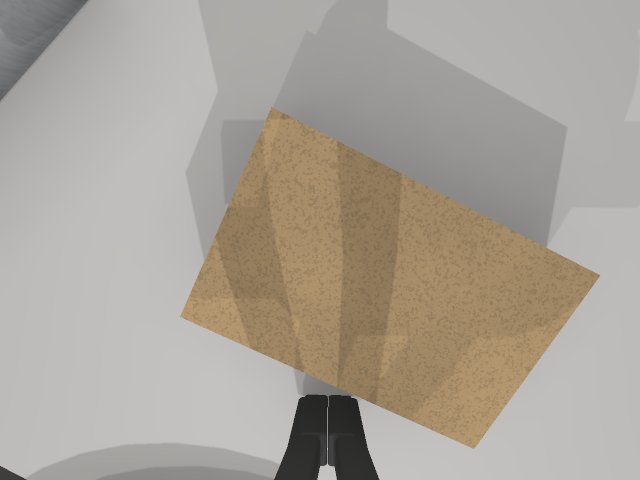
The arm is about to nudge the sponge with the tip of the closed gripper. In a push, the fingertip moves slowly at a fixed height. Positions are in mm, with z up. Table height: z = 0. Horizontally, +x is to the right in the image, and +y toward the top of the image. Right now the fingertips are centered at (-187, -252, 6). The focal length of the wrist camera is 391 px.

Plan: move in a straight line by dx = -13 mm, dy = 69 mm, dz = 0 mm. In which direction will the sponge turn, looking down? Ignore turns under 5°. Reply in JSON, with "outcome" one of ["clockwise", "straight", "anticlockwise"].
{"outcome": "clockwise"}

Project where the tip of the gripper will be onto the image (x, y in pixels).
(293, 248)

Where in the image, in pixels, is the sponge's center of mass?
(378, 279)

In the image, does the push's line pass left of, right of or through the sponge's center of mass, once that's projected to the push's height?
Left of it

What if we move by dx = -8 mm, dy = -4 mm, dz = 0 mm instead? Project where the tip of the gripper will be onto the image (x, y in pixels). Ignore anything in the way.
(307, 417)

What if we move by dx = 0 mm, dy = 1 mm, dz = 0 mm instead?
(327, 406)

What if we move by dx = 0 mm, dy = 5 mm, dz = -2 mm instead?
(328, 394)

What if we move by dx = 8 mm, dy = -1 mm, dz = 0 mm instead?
(347, 411)
